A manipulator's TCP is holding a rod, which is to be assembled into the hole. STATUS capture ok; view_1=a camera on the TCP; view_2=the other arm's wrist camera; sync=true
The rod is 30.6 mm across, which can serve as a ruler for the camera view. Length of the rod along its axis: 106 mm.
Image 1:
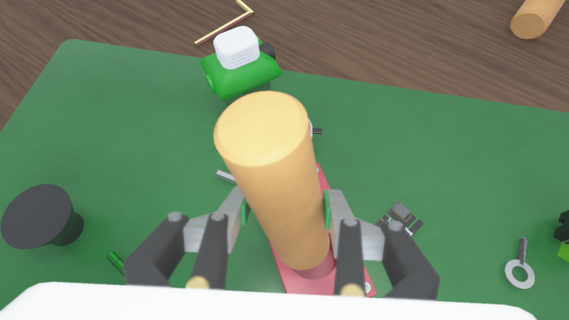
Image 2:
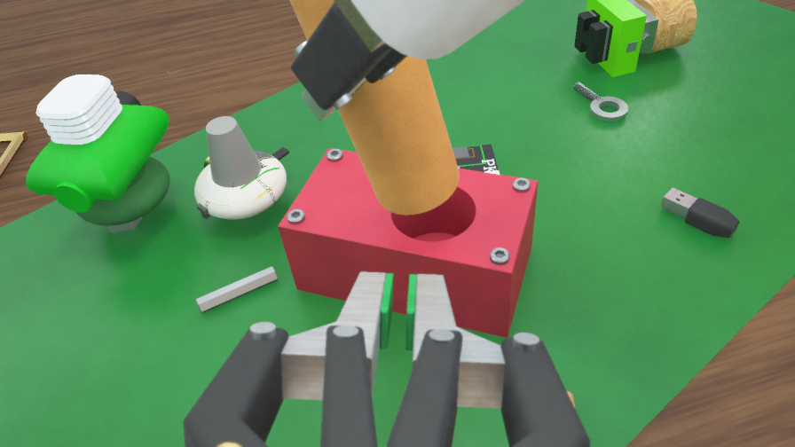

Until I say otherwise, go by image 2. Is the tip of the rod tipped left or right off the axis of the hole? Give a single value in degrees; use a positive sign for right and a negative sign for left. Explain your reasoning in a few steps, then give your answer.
Tip at (418, 186)
30 mm back along its center line: (395, 122)
If it were straight, that would be at (413, 117)
The difference has a component of 18.6 px left
At about 3.08 px/mm, that's 18.6 / 3.08 = 6.0 mm
Its upper end leans asin(6.0 / 30) = 12° that way, so its tip points right
Answer: 12
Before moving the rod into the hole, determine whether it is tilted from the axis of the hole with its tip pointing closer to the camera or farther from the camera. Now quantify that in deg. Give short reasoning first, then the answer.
Tip at (418, 186)
30 mm back along its center line: (395, 122)
If it were straight, that would be at (413, 117)
The difference has a component of 1.9 px closer to the camera
At about 1.82 px/mm, that's 1.9 / 1.82 = 1.0 mm
Its upper end leans asin(1.0 / 30) = 2° that way, so its tip points farther from the camera
Answer: Farther, 2°
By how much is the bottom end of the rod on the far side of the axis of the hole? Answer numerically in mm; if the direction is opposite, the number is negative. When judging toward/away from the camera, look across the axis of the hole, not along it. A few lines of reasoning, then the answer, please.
Image 2: tip at (418, 186), hole at (433, 210)
Image 1: tip at (302, 244), hole at (312, 251)
Let g be the gap along the axis, d the offset away from image 2's camera, and s the offset to the right in image 2
s ≈ -4.7 mm
In image 2 it looks 8.9 mm out along the axis: 0.72 g + 0.69 d + 0.01 s = 8.9
In image 1 it looks 2.7 mm out along the axis: 0.21 g + 0.81 d - 0.55 s = 2.7
Solving: g = 16.4 mm, d = -4.1 mm
Answer: -4.1
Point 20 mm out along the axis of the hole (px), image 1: (314, 244)
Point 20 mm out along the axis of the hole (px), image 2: (430, 170)
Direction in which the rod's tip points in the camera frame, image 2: [0.28, 0.66, 0.70]
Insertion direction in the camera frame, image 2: [0.08, 0.71, 0.70]
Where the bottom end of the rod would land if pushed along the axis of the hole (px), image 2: (421, 218)
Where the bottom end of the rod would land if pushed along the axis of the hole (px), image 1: (302, 250)
